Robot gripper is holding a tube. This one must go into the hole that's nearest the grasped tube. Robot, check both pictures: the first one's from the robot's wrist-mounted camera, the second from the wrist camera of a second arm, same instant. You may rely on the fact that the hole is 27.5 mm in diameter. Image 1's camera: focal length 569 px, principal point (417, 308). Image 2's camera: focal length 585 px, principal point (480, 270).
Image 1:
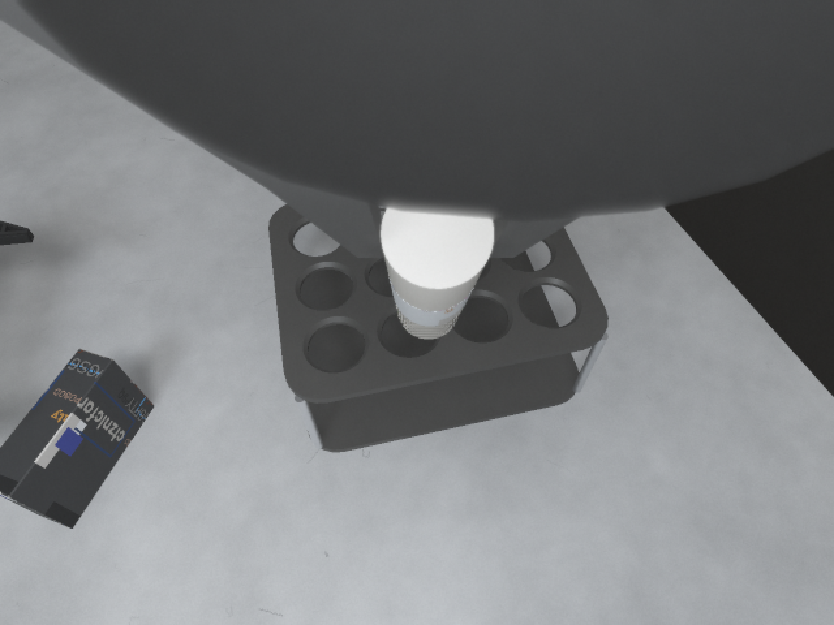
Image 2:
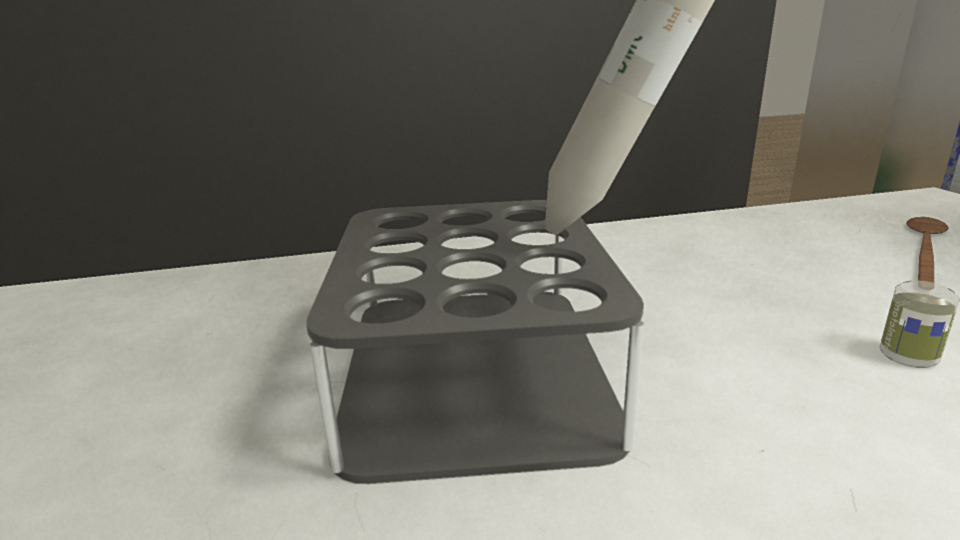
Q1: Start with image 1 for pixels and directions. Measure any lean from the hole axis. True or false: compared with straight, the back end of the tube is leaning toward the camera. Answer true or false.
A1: true
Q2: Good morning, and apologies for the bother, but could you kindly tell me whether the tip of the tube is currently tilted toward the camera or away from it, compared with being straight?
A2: Away
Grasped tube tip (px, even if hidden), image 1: (427, 316)
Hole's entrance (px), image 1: (409, 329)
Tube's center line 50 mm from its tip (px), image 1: (429, 297)
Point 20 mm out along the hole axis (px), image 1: (408, 305)
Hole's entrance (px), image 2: (550, 260)
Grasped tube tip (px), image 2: (551, 230)
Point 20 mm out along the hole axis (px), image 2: (551, 217)
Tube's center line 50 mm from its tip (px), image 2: (605, 130)
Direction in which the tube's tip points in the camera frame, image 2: [-0.40, 0.82, 0.41]
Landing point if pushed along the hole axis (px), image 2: (551, 253)
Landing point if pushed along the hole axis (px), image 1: (427, 329)
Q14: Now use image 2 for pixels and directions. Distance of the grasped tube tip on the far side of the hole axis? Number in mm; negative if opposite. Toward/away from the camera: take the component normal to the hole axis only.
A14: +8.4
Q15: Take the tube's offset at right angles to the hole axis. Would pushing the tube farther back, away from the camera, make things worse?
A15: Yes
